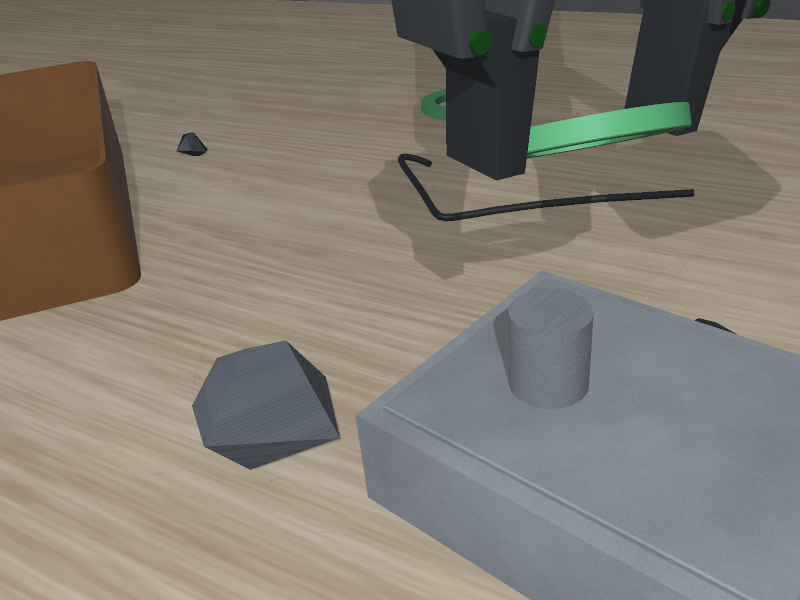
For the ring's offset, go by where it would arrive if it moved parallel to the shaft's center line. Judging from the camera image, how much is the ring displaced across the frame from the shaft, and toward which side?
6.3 mm toward the right
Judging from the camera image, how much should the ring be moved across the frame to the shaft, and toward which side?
6.3 mm toward the left
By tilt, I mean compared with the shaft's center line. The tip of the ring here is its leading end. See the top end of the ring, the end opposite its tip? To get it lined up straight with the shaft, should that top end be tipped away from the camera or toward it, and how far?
Toward the camera, 24 degrees.
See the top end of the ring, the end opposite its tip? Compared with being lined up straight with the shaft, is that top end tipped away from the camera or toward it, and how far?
Away from the camera, 24 degrees.
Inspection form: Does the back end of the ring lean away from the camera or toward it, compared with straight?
The back end leans 24° away from the camera.
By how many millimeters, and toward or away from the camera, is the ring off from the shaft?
5.3 mm away from the camera.
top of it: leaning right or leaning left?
left
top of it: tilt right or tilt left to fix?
right
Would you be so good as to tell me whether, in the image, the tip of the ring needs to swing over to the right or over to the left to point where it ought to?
It needs to swing 10° over to the left.
